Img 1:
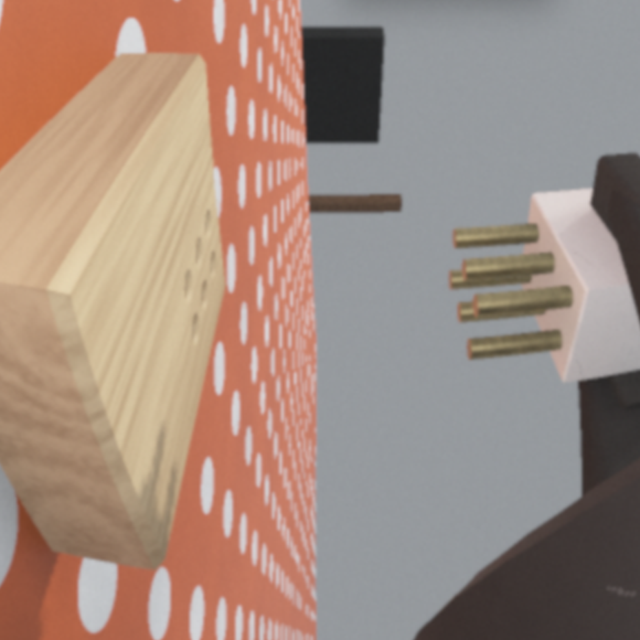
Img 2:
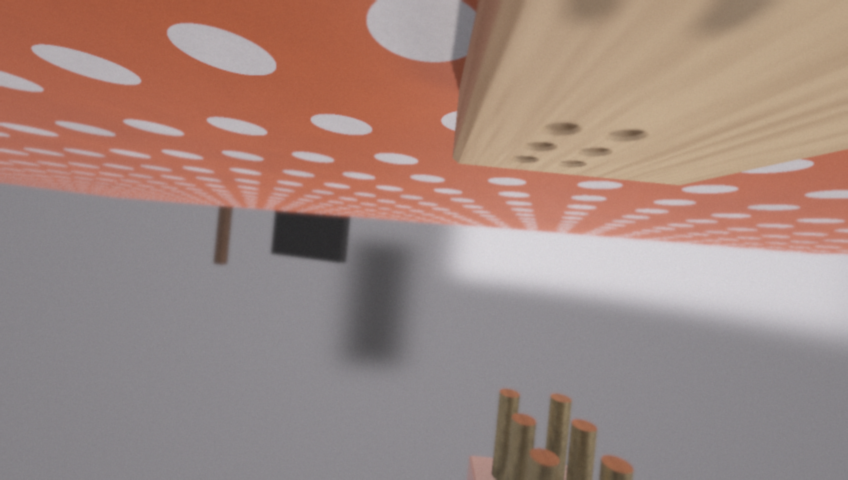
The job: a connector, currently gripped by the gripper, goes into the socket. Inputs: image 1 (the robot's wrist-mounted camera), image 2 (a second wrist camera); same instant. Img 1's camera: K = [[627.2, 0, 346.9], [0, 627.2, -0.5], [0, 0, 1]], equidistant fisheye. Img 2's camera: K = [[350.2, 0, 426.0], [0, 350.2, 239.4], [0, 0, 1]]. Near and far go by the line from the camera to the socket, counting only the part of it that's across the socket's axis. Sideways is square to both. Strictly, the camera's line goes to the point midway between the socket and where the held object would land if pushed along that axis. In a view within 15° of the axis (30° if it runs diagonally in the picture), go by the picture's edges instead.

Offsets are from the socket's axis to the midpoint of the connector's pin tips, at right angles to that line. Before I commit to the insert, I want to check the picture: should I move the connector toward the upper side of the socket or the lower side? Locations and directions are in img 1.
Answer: Move it toward the upper side in the picture.
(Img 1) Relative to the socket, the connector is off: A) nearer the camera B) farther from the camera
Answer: A
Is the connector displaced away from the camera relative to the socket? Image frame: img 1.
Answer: No
